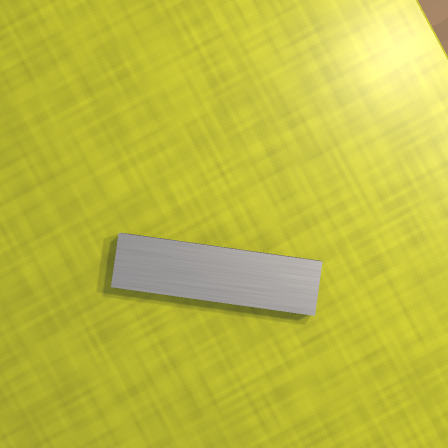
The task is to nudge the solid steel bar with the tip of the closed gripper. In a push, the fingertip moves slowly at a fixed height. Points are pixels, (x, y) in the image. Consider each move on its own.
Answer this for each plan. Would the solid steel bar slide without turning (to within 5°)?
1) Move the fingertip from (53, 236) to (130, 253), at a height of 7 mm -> Yes
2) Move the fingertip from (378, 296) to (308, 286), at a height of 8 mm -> Yes
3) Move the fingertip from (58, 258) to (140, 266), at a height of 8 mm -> Yes
